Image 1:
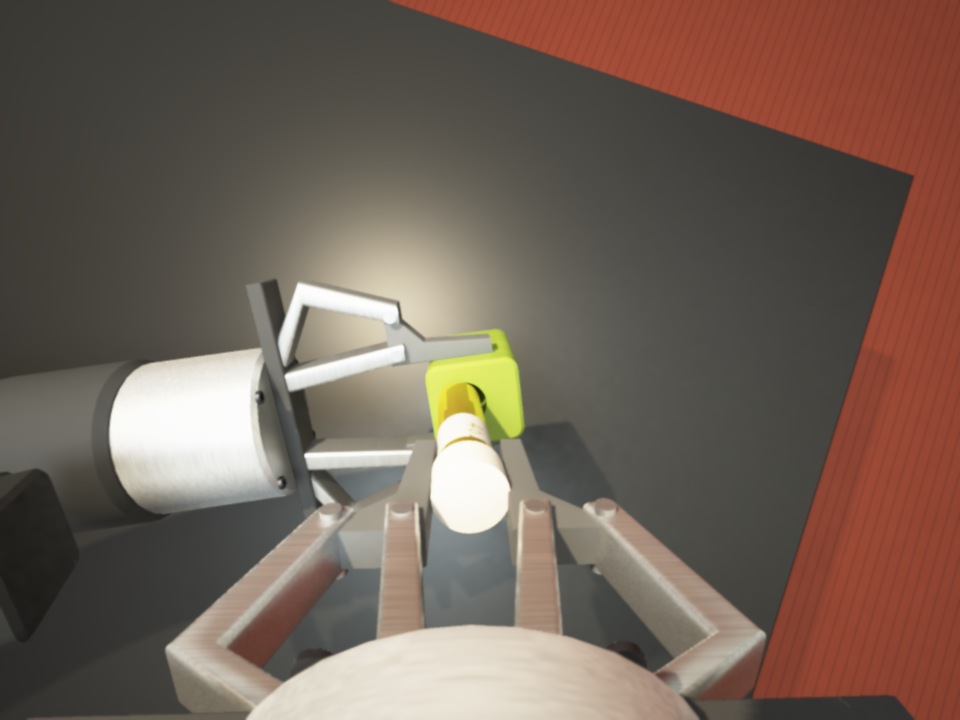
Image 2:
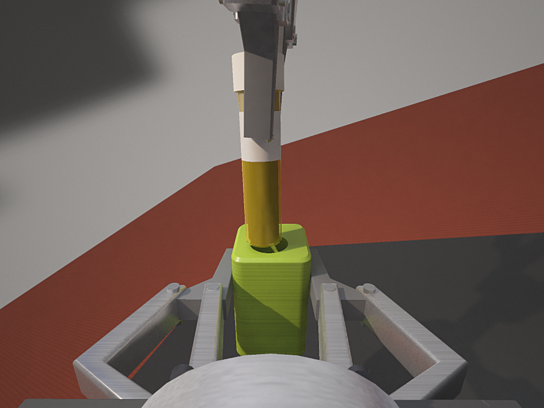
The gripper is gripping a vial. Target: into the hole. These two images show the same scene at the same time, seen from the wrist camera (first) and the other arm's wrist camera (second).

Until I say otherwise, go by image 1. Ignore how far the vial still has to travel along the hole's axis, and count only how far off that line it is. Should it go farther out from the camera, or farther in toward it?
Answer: Farther out from the camera, 2 mm.
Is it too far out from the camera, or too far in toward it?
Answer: Too far in toward the camera, 2 mm.
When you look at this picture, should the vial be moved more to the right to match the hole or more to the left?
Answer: right
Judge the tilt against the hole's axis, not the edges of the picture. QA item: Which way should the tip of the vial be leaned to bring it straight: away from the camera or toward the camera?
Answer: The tip should be leaned 2° toward the camera.
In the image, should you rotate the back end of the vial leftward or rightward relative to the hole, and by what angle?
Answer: Leftward, 3°
